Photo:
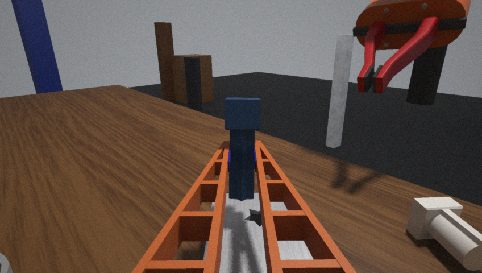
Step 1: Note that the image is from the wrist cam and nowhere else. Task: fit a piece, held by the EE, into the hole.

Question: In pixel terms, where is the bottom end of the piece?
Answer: [241, 197]
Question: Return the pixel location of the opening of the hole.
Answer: [258, 216]
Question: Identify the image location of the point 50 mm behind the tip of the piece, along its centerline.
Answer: [242, 111]
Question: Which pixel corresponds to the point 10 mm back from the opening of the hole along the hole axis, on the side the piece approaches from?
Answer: [259, 202]
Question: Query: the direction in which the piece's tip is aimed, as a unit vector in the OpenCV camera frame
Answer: [-0.01, 1.00, 0.02]
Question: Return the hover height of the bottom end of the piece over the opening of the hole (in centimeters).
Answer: 1.3 cm
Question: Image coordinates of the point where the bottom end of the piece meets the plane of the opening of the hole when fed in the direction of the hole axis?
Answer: [241, 216]
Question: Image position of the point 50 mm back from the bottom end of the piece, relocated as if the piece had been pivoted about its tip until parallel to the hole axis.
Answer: [240, 114]
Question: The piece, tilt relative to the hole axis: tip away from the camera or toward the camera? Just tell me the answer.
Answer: Toward
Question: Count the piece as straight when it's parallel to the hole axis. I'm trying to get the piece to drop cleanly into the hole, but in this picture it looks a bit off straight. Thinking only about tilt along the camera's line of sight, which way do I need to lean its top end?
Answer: Toward the camera
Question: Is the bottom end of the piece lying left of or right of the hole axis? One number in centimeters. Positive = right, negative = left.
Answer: -1.0
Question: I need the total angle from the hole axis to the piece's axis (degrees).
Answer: 19°
